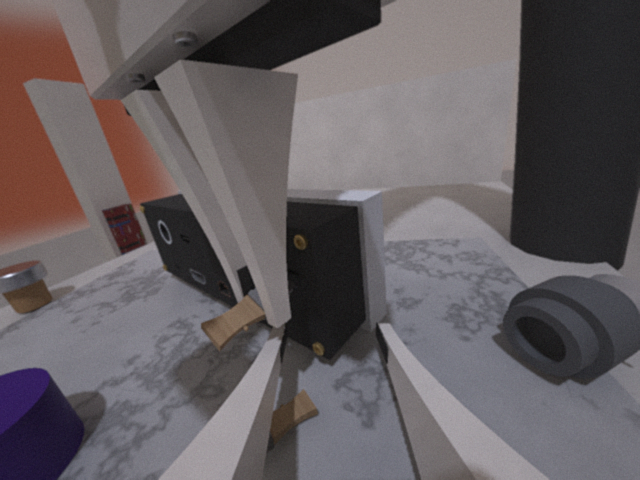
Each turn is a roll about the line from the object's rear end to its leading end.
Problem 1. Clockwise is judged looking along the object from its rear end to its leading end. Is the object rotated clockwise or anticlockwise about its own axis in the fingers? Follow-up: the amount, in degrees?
clockwise, 28 deg
